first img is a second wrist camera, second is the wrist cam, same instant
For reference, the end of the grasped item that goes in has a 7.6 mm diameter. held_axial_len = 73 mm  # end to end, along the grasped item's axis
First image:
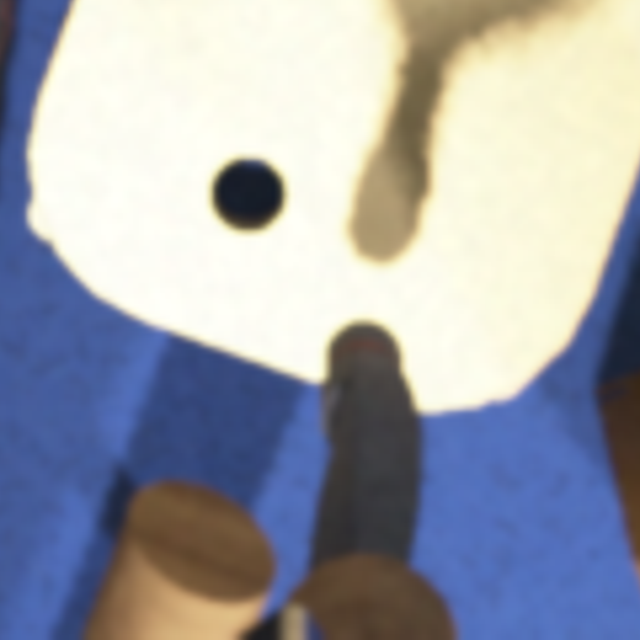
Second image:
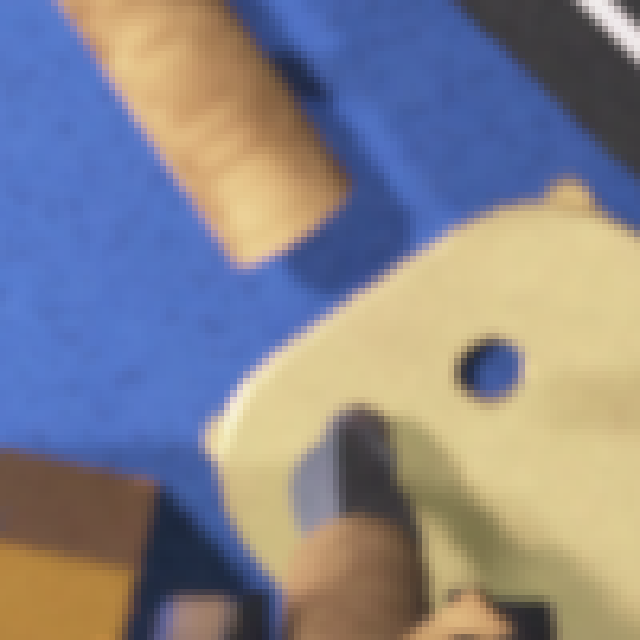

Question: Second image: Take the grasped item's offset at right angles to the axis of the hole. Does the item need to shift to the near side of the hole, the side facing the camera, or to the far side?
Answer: near
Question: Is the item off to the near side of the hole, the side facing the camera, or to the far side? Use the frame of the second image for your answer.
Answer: far
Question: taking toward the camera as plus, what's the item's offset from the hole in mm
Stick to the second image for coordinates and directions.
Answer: -2 mm
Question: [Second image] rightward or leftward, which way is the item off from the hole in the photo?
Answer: leftward
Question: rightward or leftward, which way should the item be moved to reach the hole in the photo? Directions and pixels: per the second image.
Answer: rightward
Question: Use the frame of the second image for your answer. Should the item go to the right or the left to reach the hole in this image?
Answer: The right
